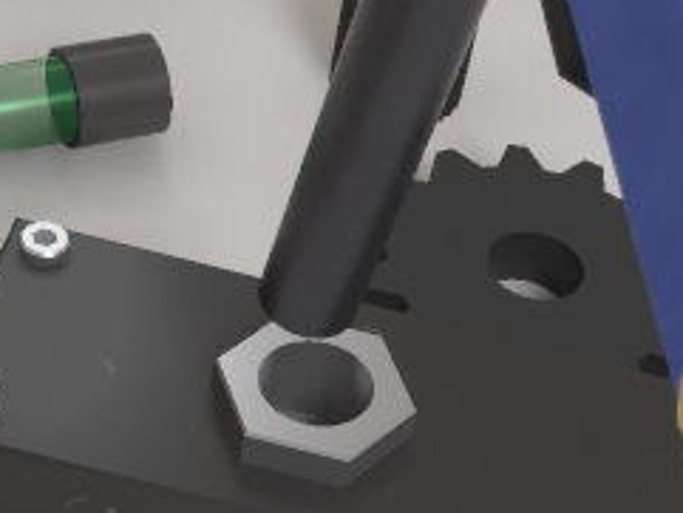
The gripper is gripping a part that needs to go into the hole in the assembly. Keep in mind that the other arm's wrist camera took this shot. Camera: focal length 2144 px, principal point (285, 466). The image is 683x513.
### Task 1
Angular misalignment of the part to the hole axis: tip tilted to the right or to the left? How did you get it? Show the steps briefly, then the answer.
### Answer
Tip at (307, 298)
30 mm back along its center line: (376, 121)
If it were straight, that would be at (346, 94)
The difference has a component of 34.1 px to the right
At about 9.46 px/mm, that's 34.1 / 9.46 = 3.6 mm
Its tail end leans asin(3.6 / 30) = 7° that way, so its tip points to the left
So: Left

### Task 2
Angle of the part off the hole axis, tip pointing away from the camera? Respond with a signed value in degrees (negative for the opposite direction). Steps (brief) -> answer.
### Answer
If it were straight, the part would be seen about 47° from end-on
It's seen about 42° from end-on
Its tail end leans 47 - 42 = 5° nearer to the camera, so its tip points further from the camera
So: 5

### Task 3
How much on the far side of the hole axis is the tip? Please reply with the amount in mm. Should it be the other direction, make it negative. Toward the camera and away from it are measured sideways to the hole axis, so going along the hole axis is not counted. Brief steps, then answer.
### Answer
Tip at (307, 298), hole at (315, 382)
Gap along the axis ≈ 17.9 mm
Pushed straight in, it lands at (287, 403)
Its miss has a component of 25.6 px nearer to the camera
Scale that way ≈ 5.8 px/mm
Offset = 25.6 / 5.8 = 4.4 mm
So: -4.4
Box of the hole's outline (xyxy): [257, 340, 374, 426]
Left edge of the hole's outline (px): (257, 371)
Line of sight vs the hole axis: 45 deg
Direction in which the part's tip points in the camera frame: [-0.23, 0.56, 0.80]
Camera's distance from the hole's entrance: 26.6 cm
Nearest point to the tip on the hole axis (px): (337, 277)
